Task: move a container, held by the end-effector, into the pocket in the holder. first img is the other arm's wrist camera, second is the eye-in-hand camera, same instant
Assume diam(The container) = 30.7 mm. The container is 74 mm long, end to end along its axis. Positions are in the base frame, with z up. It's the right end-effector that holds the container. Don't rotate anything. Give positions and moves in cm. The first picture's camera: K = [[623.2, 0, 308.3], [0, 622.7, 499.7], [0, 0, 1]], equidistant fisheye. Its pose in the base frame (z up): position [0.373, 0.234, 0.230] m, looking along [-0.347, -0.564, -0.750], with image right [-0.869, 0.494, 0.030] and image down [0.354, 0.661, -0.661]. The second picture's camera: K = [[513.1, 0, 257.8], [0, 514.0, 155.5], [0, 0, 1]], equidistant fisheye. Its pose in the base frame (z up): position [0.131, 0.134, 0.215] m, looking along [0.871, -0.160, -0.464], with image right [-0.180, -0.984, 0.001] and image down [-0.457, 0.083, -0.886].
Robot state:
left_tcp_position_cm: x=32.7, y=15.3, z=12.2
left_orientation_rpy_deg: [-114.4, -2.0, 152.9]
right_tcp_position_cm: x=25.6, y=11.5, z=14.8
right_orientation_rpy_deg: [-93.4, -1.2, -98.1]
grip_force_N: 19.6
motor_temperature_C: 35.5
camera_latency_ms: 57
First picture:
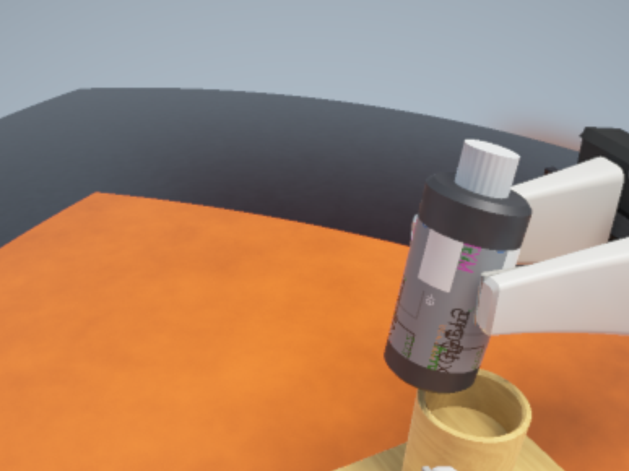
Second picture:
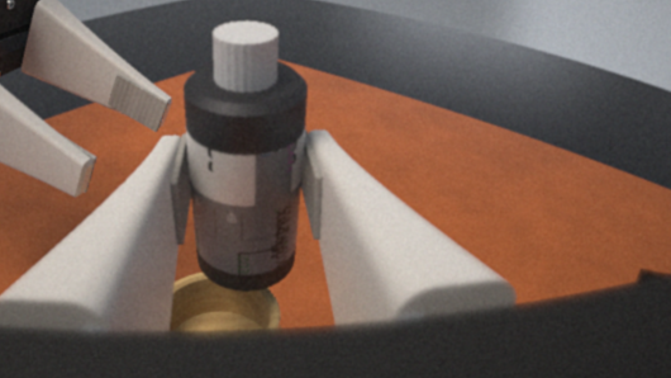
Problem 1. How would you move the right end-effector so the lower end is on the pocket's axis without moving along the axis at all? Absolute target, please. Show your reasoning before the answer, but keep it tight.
Now at x=25.6, y=11.5, z=14.8
Move by x=-1.3, y=1.2, z=0.0
x: 25.6 - 1.3 = 24.3
y: 11.5 + 1.2 = 12.7
z: 14.8 + 0.0 = 14.8
Final answer: x=24.3, y=12.7, z=14.8
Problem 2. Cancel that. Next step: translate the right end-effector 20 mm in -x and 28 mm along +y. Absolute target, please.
x=23.6, y=14.3, z=14.8
